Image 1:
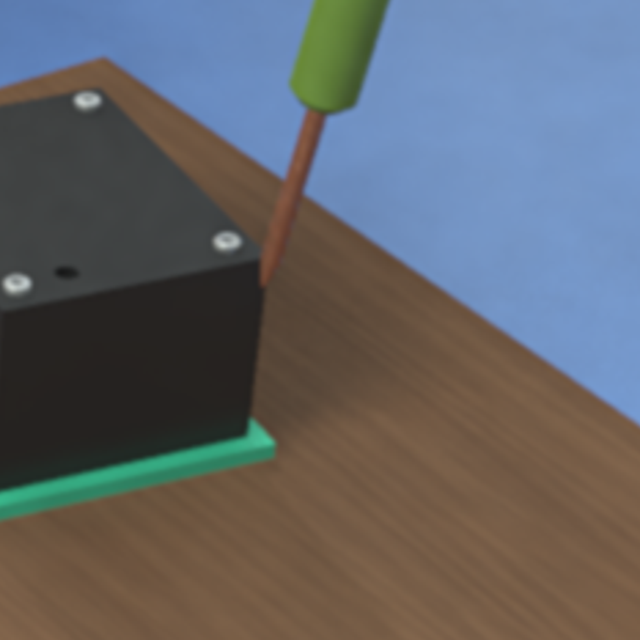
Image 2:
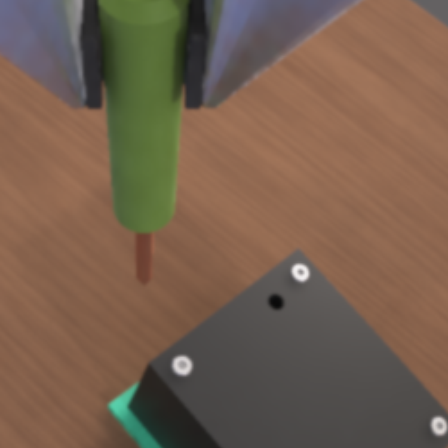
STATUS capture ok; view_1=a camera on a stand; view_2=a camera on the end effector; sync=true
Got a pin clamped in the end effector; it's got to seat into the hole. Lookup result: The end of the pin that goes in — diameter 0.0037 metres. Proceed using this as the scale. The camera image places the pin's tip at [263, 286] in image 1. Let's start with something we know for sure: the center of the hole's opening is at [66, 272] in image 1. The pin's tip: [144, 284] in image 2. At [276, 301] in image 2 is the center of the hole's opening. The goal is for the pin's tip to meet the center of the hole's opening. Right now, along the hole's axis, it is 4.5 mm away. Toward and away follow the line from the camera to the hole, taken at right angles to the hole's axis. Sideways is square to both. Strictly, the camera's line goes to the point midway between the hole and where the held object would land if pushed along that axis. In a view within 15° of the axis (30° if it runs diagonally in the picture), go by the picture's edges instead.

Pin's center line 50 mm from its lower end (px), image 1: [343, 27]
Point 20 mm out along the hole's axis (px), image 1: [75, 169]
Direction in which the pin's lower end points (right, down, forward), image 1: [-0.24, 0.74, 0.62]
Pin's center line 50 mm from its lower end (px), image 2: [143, 172]
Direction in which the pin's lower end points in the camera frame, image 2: [-0.02, 0.45, 0.89]
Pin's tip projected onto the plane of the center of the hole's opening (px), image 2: [141, 292]
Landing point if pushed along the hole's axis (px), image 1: [260, 309]
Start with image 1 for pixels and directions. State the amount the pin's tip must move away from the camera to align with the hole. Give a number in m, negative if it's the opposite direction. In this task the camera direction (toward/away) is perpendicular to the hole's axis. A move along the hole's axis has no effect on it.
0.0055
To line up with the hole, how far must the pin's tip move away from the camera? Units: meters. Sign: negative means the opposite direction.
0.0055
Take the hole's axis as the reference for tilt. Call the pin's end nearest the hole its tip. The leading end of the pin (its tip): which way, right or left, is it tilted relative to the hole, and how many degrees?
Left, 9.3°
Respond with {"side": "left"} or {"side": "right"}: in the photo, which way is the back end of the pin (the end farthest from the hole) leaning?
{"side": "right"}
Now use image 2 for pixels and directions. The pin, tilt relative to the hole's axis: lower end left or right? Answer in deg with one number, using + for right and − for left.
7.1
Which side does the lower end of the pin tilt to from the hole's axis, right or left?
Right
